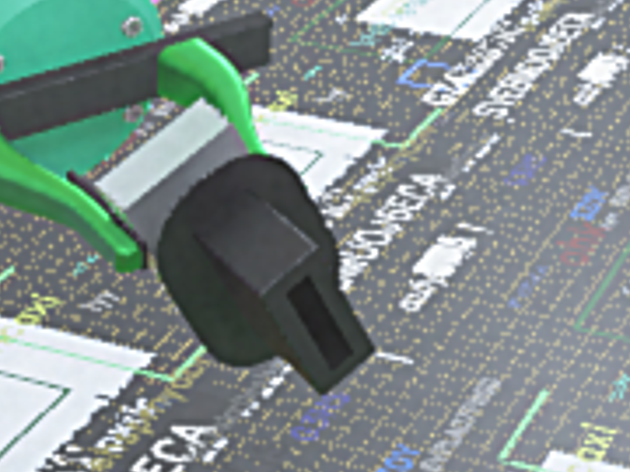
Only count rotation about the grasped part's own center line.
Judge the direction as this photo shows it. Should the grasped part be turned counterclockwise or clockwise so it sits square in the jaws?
Clockwise

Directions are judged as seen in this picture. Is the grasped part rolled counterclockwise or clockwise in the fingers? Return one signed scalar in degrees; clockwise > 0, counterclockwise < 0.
-27

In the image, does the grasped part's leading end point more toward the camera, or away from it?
Toward
